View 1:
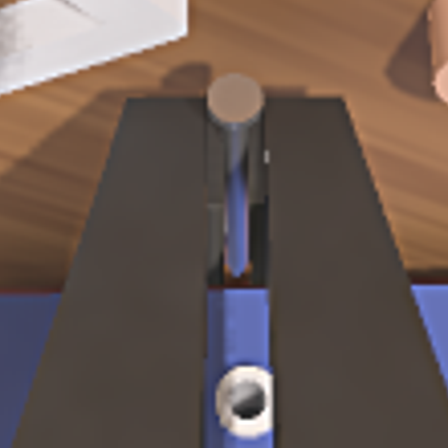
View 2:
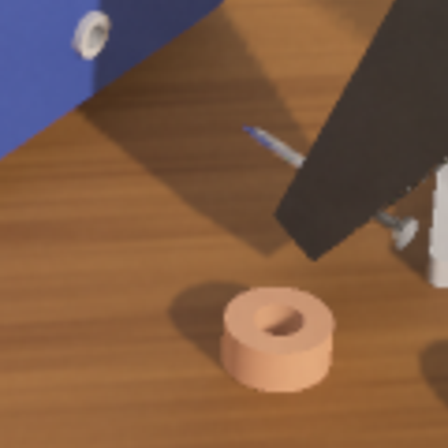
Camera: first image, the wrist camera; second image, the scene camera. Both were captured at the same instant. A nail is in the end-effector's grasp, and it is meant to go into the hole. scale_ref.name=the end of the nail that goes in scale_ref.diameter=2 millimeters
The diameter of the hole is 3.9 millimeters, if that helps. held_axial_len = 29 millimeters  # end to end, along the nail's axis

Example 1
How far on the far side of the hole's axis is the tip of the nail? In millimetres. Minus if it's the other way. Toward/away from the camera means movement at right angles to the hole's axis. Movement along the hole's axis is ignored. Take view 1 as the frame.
3

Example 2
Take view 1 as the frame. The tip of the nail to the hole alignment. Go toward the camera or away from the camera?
toward

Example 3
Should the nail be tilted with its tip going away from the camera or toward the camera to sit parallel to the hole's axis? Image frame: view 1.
away

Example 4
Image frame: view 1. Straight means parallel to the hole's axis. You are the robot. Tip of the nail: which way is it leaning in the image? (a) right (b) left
b

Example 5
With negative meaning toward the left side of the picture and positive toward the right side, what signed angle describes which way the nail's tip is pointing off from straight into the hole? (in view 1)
-3°
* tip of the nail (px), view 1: (237, 276)
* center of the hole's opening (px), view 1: (247, 399)
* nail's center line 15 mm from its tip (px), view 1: (236, 189)
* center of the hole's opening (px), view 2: (95, 36)
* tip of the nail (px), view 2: (244, 126)
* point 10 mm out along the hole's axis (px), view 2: (151, 62)
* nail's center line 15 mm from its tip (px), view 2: (327, 181)
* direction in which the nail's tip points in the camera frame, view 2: [-0.77, -0.45, 0.45]
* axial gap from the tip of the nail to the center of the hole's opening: 27 mm
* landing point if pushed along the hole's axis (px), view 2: (94, 55)
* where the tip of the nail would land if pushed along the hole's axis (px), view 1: (247, 367)

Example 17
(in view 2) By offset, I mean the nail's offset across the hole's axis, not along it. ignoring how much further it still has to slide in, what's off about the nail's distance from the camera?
it's too far

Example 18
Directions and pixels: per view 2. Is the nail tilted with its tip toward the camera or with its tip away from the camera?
It's tilted 4° with its tip toward the camera.

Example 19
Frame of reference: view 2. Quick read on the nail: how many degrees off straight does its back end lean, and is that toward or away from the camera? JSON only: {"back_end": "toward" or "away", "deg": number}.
{"back_end": "away", "deg": 4}
